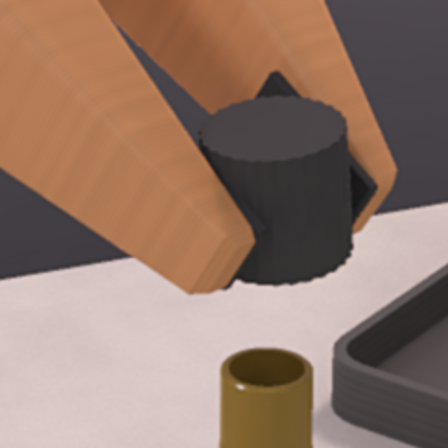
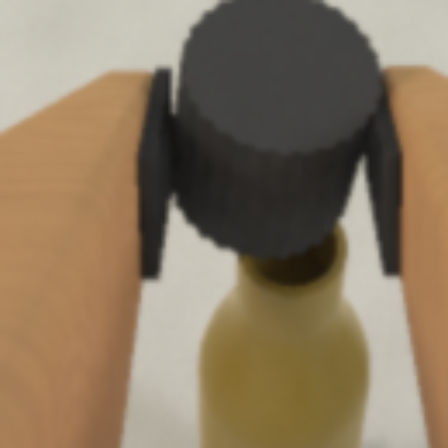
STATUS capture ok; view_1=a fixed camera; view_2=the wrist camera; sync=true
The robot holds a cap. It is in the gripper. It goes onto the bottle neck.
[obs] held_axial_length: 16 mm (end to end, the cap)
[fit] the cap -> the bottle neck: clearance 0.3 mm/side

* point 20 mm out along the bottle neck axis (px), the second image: (299, 125)
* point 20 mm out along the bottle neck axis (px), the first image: (268, 215)
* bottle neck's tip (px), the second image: (292, 244)

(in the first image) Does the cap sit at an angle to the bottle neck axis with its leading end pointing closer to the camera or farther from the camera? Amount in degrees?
farther, 4 degrees

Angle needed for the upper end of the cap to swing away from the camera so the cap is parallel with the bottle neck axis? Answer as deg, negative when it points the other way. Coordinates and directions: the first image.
4
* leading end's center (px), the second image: (259, 174)
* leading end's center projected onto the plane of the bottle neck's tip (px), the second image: (256, 255)

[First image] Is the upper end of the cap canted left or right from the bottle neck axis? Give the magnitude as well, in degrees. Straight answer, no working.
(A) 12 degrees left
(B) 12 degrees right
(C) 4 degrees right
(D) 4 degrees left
D

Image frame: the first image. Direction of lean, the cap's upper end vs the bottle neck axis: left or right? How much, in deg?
left, 4 degrees
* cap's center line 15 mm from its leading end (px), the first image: (273, 136)
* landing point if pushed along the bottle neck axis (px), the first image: (279, 355)
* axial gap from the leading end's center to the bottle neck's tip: 14.0 mm

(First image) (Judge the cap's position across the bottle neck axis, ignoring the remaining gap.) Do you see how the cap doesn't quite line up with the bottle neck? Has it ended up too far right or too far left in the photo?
It's ended up too far right.
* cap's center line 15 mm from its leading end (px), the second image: (280, 75)
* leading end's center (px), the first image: (281, 250)
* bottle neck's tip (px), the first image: (266, 368)

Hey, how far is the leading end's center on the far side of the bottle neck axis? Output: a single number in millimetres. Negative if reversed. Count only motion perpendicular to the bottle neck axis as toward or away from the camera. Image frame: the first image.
3.4

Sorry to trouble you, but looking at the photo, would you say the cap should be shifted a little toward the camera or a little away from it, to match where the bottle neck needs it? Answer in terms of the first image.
toward
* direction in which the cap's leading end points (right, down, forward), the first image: [0.09, 0.88, 0.47]
